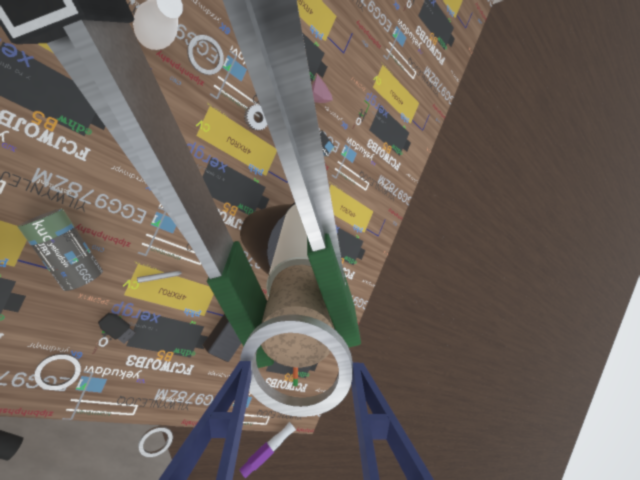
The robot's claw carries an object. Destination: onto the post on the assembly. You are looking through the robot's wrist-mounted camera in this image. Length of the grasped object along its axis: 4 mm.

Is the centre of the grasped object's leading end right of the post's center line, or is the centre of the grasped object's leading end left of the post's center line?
Right

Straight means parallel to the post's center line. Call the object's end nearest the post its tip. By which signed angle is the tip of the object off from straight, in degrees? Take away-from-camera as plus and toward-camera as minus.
+5°

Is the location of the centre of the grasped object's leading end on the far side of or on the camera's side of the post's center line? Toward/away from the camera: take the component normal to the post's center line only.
Far side

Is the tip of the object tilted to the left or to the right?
The tip is tilted to the right.

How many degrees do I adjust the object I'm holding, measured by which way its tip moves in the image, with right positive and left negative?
-7°

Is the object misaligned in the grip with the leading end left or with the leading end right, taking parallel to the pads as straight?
Right
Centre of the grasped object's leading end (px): (297, 362)
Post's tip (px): (296, 342)
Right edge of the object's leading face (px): (352, 371)
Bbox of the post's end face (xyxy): [264, 315, 328, 366]
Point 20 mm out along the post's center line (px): (291, 389)
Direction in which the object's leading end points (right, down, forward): [0.11, -0.33, 0.94]
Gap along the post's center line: 6 mm
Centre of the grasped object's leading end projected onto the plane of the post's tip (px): (298, 349)
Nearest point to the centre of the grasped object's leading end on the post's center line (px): (295, 355)
